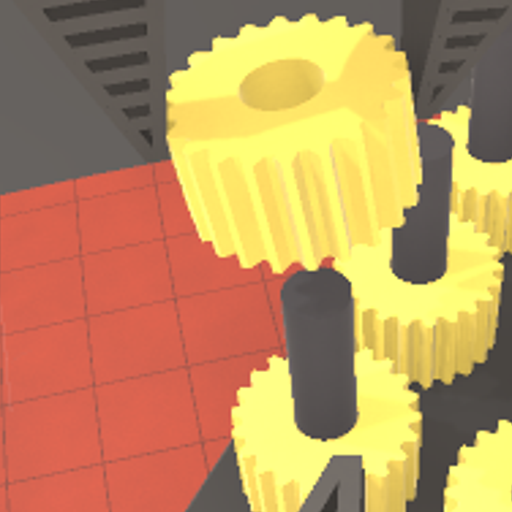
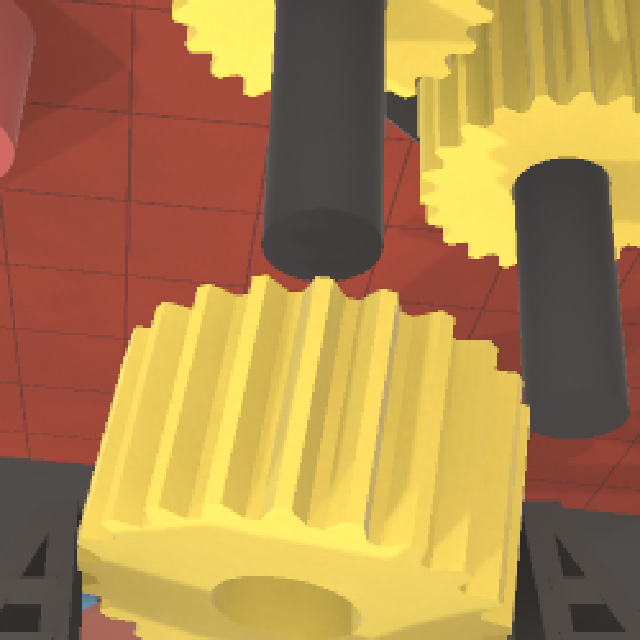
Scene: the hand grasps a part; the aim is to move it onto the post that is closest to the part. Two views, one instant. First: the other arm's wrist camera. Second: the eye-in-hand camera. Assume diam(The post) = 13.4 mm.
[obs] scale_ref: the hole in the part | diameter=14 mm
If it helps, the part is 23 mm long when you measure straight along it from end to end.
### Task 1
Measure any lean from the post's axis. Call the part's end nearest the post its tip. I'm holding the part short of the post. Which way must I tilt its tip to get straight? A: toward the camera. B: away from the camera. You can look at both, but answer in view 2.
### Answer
A
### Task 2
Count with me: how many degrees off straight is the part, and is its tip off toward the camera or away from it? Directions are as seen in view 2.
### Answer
2 degrees, away from the camera.
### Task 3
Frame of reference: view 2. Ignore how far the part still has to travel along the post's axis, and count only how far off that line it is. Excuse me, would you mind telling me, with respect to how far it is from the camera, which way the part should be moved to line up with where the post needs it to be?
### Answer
Farther from the camera
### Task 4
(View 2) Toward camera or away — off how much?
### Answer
4.3 mm toward the camera.
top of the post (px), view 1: (316, 292)
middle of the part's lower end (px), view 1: (305, 188)
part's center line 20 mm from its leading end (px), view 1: (284, 96)
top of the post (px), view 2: (322, 246)
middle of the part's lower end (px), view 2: (322, 399)
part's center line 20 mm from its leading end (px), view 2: (290, 582)
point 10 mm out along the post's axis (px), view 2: (319, 323)
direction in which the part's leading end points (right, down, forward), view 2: [0.19, -0.86, 0.48]
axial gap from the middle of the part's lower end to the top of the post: 21.8 mm
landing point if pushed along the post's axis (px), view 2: (328, 222)
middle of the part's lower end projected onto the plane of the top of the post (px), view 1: (311, 276)
